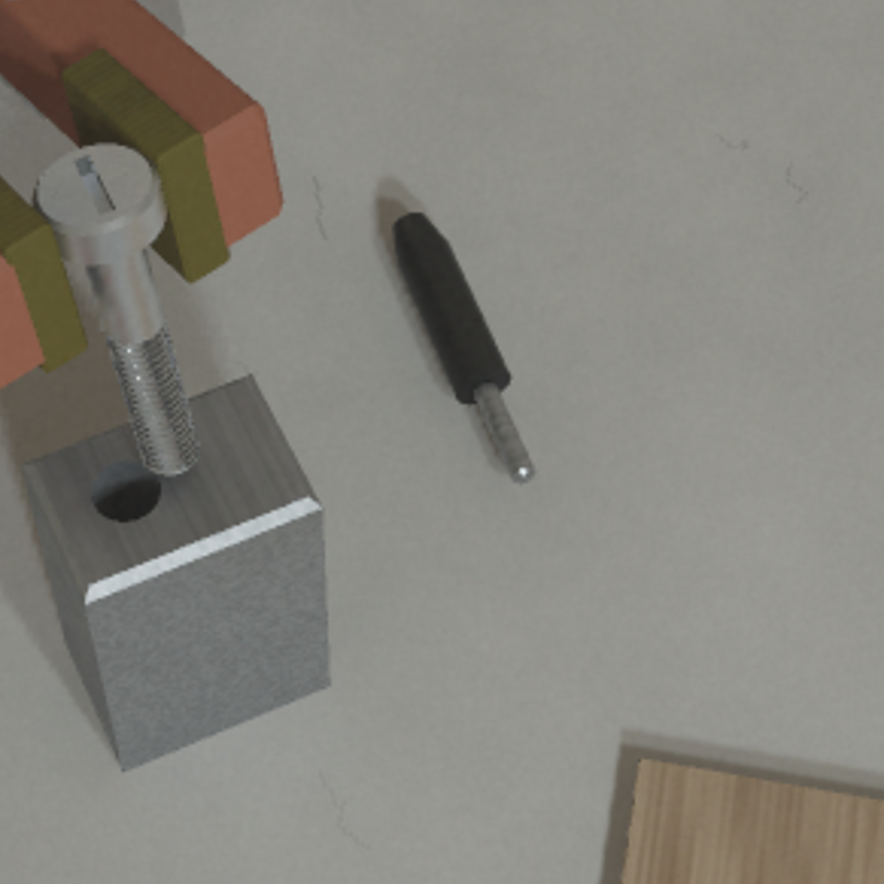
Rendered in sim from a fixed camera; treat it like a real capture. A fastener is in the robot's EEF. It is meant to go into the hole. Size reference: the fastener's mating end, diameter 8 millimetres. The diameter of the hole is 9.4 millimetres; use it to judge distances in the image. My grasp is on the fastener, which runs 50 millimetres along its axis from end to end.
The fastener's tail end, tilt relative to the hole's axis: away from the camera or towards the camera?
away
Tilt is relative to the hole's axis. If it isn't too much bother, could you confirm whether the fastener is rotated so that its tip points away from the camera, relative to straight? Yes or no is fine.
No
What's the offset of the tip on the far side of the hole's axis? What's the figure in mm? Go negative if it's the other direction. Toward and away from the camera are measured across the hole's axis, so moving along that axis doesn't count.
3.2
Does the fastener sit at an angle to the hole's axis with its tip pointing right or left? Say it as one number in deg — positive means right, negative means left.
5
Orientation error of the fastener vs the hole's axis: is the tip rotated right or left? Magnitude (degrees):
5° right
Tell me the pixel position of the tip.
[171, 454]
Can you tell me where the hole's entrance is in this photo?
[126, 491]
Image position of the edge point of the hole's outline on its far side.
[121, 461]
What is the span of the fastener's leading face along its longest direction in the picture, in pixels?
58
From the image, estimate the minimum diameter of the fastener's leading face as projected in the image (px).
43
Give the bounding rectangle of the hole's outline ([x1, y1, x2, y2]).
[90, 460, 161, 522]
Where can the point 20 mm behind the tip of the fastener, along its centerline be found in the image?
[142, 353]
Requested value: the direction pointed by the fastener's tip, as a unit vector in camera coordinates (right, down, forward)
[0.17, 0.63, 0.76]
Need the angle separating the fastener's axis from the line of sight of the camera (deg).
41
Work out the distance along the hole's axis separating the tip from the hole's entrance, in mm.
2.1
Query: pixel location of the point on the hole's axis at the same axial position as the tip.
[124, 483]
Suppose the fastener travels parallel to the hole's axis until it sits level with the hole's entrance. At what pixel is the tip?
[172, 462]
